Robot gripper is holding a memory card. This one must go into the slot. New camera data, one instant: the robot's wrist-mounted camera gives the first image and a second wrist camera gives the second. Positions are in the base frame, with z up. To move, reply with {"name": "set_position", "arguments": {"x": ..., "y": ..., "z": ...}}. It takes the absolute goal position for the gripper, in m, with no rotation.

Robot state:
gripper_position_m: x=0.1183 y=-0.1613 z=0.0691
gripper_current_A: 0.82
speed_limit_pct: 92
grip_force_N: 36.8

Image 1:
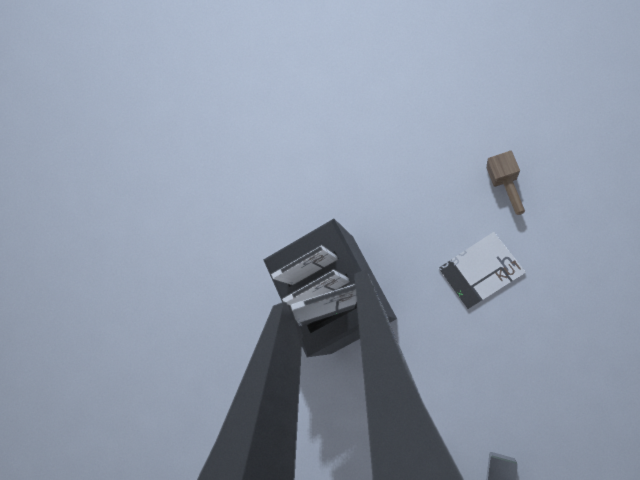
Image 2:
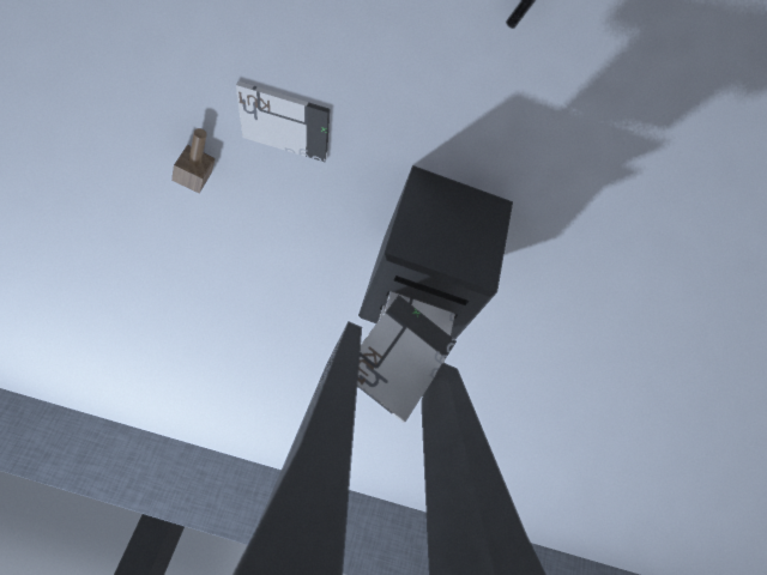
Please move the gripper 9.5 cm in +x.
{"name": "set_position", "arguments": {"x": 0.2133, "y": -0.1613, "z": 0.0691}}
